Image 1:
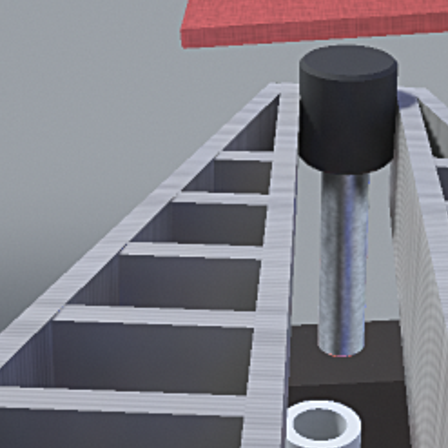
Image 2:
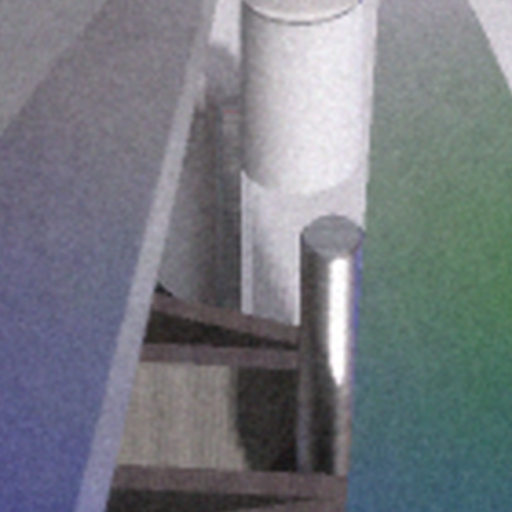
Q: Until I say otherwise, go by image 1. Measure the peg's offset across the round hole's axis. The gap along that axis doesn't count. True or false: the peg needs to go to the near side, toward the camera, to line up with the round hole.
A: True
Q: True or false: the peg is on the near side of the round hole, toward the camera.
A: False
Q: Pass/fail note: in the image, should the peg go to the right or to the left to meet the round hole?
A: To the left
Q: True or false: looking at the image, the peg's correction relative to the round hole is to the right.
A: False
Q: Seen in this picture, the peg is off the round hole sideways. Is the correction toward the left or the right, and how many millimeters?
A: Toward the left, 2.4 mm
